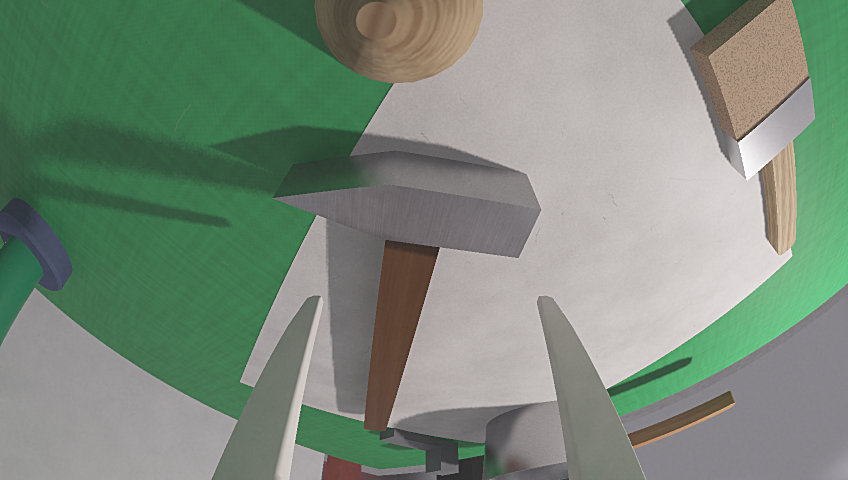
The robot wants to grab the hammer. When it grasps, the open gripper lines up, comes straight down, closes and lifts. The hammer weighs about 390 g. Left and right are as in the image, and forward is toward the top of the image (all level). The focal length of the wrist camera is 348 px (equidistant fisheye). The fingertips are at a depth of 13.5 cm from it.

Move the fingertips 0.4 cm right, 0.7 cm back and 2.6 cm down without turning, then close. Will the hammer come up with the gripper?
Yes

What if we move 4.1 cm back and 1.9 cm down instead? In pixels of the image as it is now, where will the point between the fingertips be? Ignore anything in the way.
(429, 320)
